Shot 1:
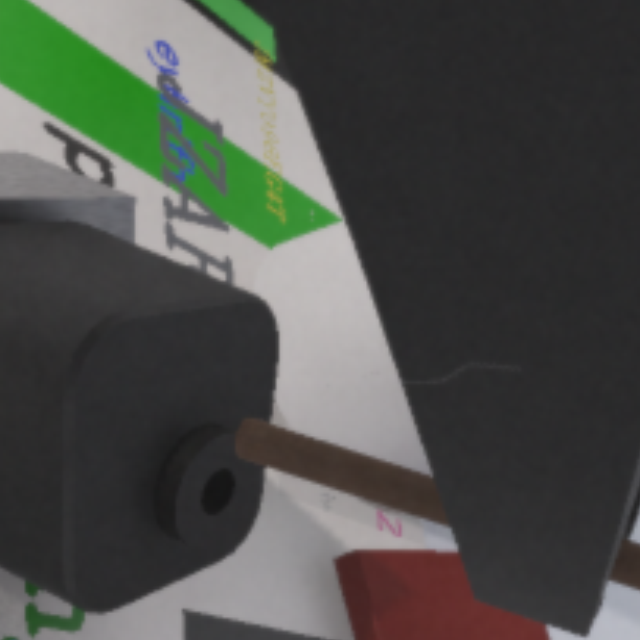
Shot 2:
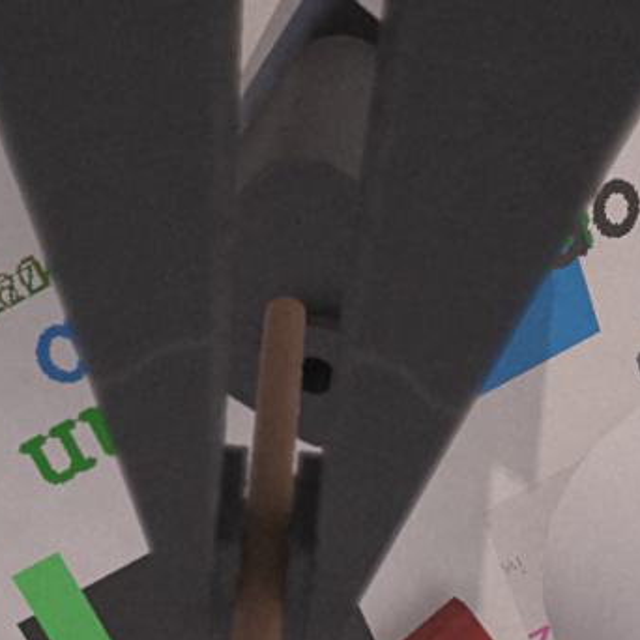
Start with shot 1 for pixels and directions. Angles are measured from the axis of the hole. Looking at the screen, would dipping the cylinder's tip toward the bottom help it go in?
No
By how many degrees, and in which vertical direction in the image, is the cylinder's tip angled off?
6° down
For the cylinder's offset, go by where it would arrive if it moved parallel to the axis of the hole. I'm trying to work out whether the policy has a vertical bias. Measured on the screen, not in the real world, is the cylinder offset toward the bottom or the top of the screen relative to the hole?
Top
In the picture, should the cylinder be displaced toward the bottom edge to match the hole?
Yes
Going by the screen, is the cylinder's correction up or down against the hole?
The correction is down on the screen.
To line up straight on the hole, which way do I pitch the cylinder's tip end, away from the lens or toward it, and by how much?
Away from the lens, 4°
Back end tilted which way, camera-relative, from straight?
Away from the camera.
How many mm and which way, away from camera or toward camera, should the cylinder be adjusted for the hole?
17.6 mm away from the camera.
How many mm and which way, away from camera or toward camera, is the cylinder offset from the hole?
17.6 mm toward the camera.
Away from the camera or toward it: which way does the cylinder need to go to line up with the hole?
away
